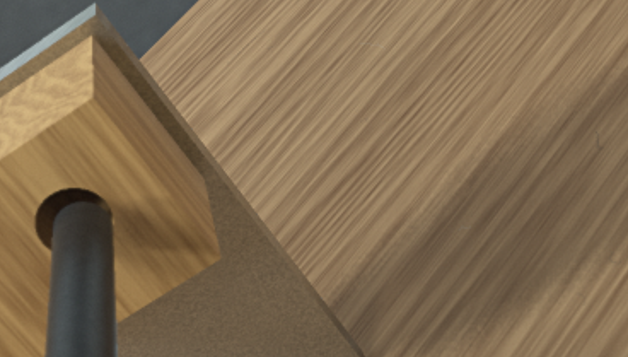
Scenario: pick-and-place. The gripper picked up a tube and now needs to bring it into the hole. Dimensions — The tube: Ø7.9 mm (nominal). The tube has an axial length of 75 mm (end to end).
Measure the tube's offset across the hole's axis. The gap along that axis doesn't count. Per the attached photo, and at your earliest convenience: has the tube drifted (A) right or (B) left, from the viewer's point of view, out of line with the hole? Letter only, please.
A

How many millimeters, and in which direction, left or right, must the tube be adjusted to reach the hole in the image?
1 mm, left

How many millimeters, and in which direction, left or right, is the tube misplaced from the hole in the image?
1 mm, right
